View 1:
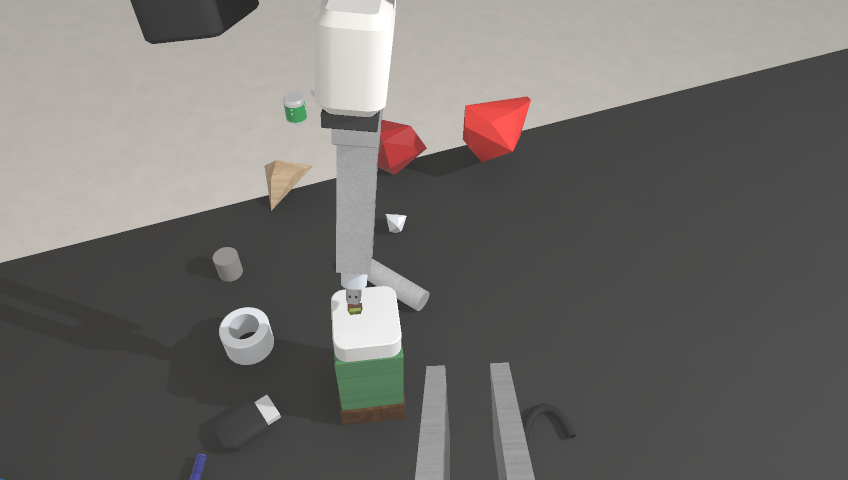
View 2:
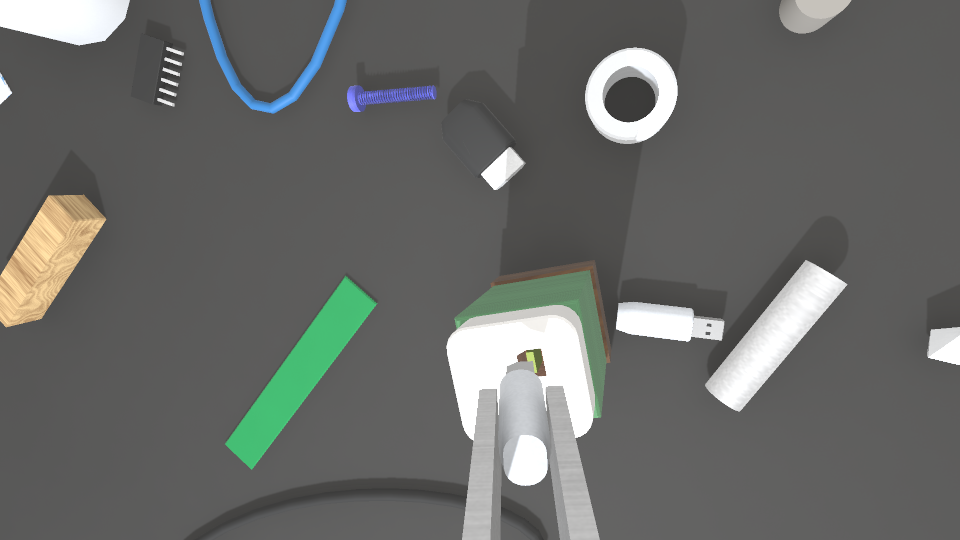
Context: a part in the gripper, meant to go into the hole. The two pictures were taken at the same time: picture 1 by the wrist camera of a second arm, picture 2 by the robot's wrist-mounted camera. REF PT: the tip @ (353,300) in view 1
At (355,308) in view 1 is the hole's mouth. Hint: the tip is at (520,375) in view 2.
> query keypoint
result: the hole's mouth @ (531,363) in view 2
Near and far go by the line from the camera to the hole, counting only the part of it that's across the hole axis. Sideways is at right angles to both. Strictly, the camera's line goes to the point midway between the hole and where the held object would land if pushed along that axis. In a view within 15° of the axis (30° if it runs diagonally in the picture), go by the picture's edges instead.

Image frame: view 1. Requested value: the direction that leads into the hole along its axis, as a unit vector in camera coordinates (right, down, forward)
[-0.03, 0.66, 0.75]
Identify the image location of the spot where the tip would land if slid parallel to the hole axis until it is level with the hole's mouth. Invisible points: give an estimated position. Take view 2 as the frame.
(526,363)
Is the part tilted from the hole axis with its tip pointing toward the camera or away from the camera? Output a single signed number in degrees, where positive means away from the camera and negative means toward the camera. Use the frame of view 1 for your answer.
-10.8
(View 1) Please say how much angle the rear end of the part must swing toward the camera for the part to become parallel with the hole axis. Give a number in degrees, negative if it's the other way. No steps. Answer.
10.8
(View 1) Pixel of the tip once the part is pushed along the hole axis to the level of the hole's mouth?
(354,310)
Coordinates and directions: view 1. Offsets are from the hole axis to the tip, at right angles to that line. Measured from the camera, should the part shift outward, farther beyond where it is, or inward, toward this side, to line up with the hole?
Outward
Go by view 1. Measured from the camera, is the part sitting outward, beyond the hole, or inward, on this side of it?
Inward
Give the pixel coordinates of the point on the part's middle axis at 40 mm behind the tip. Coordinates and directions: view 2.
(525,455)
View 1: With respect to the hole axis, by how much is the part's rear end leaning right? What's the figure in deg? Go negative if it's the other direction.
5.6
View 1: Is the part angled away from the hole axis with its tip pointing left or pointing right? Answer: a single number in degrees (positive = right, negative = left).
-5.6
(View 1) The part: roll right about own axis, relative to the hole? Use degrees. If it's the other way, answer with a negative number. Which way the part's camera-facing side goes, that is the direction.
-8.4
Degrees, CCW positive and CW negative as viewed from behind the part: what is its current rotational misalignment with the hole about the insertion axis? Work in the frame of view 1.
-8.4°
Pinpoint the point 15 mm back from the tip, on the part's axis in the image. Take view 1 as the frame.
(354,279)
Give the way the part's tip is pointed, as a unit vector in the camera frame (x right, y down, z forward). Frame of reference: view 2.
[0.05, -0.21, 0.98]
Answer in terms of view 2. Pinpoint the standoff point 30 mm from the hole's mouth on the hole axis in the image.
(510,404)
